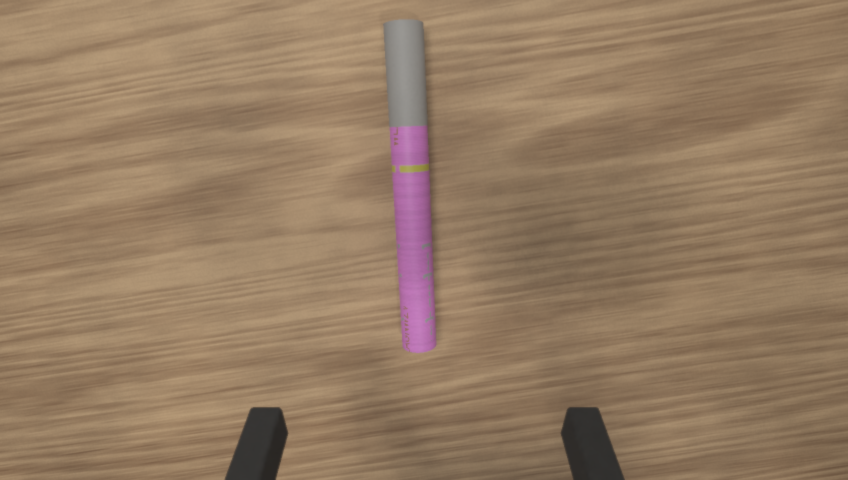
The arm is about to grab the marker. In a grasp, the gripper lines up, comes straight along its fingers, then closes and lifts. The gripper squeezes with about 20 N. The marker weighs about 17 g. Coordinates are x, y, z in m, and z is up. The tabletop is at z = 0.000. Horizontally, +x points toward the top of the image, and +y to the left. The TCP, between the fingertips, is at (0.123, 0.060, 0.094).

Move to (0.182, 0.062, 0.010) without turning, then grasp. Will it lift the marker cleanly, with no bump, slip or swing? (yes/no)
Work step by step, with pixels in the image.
Open fingertips: (328, 178) and (511, 178)
Their height above the table: 0.010 m
Way in: clear.
The fingers overlap it by 0.008 m from their tips.
Width at the pads: 0.015 m
Once gripped, the pads press on it about 10° from head-on.
Weight: about 17 g
Center of mass: (411, 196)
The pads can hold that.
Answer: yes
